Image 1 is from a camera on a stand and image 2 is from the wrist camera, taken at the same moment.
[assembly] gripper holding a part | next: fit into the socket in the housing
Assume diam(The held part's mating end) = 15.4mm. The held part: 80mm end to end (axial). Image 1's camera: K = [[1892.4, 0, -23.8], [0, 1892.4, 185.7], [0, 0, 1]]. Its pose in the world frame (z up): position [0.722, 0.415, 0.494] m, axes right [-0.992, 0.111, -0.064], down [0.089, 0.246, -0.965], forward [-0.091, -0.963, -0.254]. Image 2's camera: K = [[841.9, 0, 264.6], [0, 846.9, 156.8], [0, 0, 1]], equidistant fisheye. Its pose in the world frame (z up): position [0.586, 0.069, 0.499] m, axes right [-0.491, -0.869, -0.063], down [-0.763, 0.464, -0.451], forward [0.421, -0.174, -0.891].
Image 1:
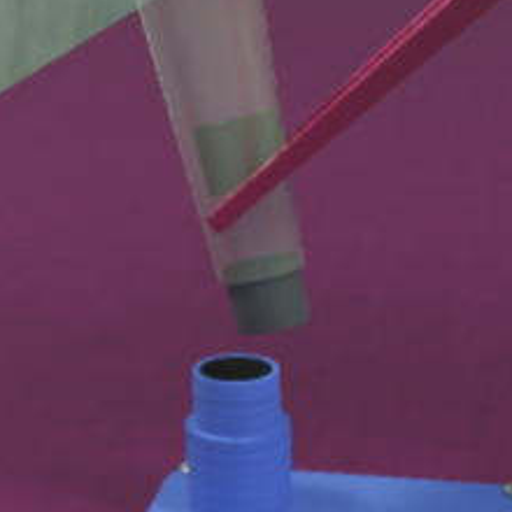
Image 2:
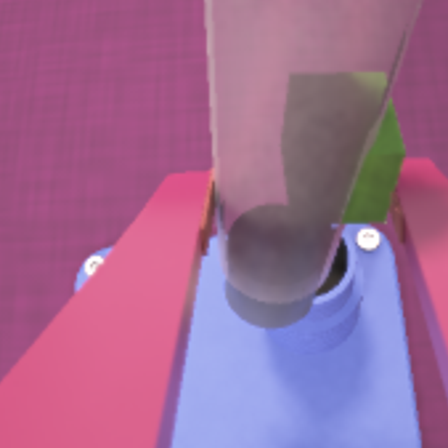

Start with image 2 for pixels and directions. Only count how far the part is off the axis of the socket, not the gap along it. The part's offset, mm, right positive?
-7 mm
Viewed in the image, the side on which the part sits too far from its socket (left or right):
Left
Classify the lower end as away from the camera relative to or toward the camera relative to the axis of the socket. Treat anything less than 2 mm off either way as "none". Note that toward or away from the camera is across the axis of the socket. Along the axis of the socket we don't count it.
Toward
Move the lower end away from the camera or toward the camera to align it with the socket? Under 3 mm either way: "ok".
Away
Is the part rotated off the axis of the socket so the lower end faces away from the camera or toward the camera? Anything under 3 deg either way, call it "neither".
Toward
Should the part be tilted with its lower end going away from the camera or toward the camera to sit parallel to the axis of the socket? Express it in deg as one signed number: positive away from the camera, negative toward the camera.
13.1
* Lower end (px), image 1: [274, 326]
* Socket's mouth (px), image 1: [235, 368]
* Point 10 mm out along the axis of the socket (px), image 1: [234, 324]
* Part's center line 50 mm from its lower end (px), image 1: [220, 89]
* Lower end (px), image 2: [269, 291]
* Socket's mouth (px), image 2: [307, 258]
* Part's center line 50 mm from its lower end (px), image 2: [300, 74]
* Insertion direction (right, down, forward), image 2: [0.06, 0.45, 0.89]
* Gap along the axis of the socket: 12 mm
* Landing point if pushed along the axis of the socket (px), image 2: [273, 311]
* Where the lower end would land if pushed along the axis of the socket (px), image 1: [275, 383]
